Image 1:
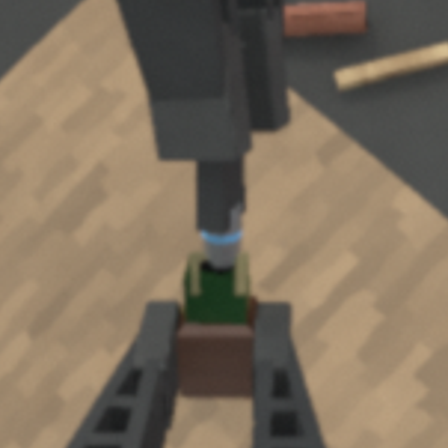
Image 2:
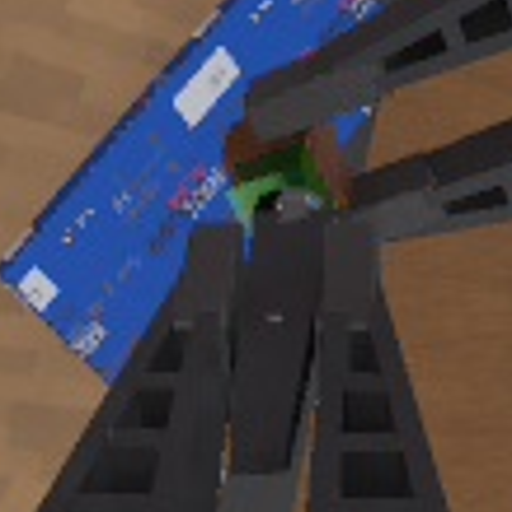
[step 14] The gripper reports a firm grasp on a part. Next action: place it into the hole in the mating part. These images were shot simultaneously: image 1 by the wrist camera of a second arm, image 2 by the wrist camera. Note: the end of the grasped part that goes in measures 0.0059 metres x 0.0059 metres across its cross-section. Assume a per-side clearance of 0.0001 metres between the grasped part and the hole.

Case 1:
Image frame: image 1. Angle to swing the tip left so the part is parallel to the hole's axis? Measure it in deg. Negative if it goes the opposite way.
0

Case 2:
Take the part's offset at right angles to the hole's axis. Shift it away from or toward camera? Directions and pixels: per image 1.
Away

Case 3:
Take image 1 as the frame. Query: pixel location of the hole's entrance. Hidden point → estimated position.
(217, 265)

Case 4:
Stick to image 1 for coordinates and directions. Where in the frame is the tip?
(222, 262)

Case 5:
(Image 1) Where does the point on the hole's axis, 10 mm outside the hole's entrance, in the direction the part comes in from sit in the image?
(215, 211)

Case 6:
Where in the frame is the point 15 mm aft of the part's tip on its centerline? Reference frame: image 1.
(220, 178)

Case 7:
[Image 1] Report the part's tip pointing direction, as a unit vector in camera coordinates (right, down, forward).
[-0.02, 0.85, 0.53]

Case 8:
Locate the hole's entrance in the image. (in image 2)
(278, 212)

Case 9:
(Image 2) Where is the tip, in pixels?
(300, 201)

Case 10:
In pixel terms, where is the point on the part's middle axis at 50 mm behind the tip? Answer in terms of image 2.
(265, 414)

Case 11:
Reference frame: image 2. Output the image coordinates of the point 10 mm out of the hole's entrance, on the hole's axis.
(271, 245)

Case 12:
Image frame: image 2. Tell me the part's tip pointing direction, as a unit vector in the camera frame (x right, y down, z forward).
[0.00, -0.48, 0.88]

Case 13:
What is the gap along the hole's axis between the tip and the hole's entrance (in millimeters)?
2.5 mm

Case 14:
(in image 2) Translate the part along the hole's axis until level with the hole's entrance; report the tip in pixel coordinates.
(302, 193)

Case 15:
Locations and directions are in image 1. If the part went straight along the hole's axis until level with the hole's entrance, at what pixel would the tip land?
(223, 276)

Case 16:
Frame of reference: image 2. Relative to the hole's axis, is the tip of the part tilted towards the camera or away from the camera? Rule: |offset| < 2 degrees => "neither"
neither
